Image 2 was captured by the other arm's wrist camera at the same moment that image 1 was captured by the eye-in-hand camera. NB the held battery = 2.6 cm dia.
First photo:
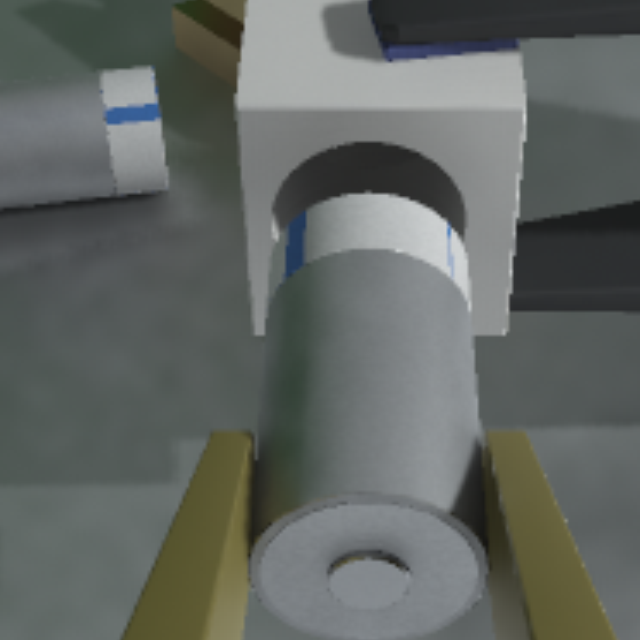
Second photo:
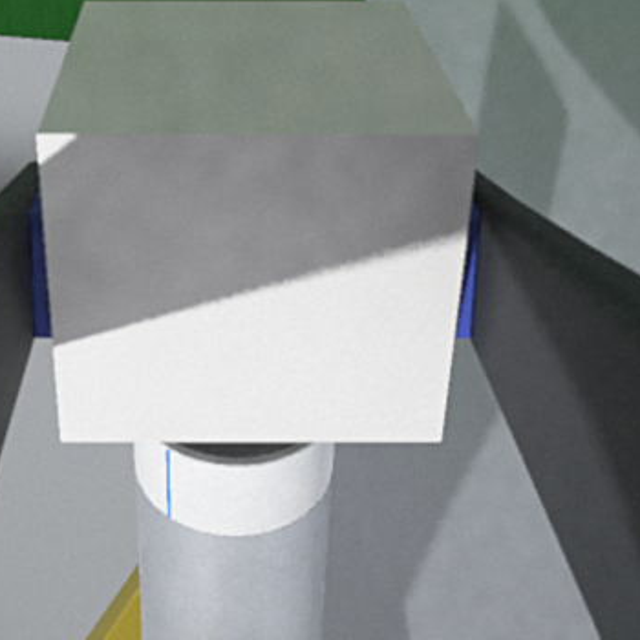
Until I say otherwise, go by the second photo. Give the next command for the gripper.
It's lined up and straight, so guide it straight in.
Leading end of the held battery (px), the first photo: (368, 271)
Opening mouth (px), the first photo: (368, 222)
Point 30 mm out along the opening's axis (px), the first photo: (368, 377)
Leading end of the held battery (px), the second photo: (234, 388)
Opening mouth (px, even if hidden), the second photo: (235, 323)
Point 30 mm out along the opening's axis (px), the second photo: (232, 504)
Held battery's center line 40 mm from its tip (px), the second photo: (231, 608)
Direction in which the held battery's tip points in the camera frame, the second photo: [0.00, -0.91, -0.41]
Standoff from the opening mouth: 10 mm
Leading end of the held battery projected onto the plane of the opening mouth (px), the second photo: (235, 323)
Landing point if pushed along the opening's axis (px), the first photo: (368, 222)
